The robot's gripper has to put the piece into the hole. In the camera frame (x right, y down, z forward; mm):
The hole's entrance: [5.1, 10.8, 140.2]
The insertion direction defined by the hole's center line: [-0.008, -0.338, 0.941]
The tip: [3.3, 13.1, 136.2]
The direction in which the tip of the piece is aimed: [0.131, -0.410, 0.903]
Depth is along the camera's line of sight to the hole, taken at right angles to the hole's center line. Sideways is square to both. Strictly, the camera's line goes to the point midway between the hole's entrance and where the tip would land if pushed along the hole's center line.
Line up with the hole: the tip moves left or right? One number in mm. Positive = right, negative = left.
1.9
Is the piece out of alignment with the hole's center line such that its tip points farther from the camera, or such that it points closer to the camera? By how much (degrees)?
Closer, 4.0 degrees
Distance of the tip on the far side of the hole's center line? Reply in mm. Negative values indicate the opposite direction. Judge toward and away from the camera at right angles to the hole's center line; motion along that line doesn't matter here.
0.6
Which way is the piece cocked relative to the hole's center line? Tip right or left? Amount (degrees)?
Right, 8.3 degrees
